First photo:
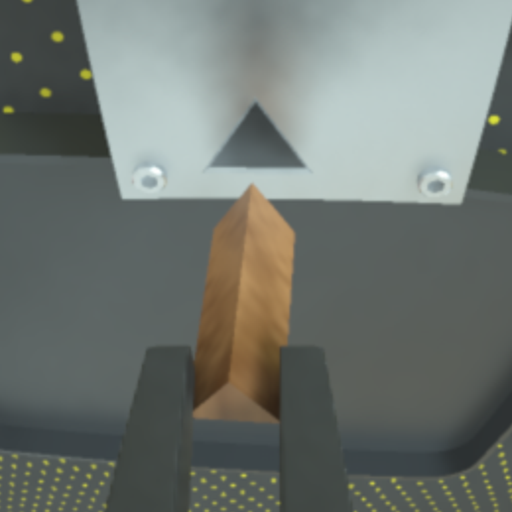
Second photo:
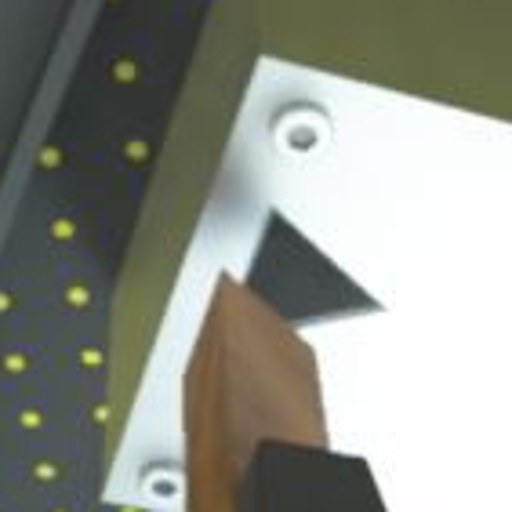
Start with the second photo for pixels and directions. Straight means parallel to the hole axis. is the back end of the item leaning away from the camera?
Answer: no

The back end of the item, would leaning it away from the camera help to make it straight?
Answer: Yes

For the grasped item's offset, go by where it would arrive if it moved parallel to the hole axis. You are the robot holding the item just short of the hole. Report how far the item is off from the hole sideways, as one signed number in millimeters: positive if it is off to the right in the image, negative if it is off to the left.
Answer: -5.1 mm

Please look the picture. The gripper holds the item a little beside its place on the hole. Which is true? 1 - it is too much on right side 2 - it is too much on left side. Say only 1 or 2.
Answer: 2

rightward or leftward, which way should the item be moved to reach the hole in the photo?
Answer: rightward

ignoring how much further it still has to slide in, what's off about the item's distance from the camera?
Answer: it's too close

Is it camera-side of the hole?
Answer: Yes.
